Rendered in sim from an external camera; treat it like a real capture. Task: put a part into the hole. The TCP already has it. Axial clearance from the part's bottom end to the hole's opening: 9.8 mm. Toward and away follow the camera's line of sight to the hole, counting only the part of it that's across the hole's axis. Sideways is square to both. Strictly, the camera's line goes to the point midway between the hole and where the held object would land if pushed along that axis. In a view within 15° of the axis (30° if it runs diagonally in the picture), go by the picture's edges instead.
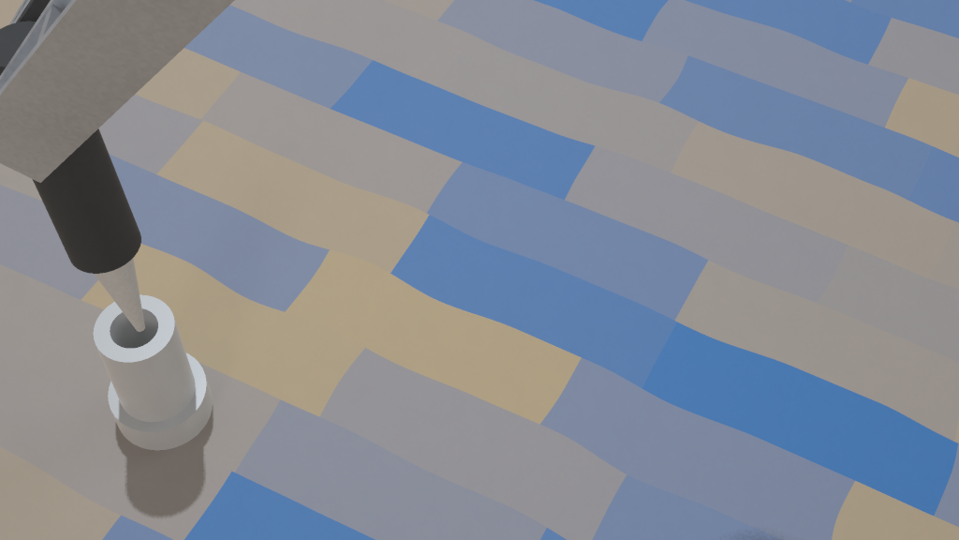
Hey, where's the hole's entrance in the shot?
(134, 328)
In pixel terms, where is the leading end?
(140, 328)
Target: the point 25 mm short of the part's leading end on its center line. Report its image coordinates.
(94, 222)
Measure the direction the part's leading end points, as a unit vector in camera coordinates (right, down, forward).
[0.08, 0.65, 0.76]
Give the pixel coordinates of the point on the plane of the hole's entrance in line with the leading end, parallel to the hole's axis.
(152, 360)
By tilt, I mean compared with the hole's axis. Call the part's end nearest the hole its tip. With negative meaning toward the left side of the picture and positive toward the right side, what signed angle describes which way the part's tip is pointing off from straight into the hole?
+2°
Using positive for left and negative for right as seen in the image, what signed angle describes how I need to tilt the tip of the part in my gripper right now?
2°
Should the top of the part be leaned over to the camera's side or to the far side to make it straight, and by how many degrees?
To the camera's side, 6 degrees.
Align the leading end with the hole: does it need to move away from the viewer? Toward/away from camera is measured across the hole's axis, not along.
Yes
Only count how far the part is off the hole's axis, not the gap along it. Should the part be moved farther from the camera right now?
Yes
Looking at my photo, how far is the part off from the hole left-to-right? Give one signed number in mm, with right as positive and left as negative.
+1.0 mm
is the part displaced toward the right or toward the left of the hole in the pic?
toward the right
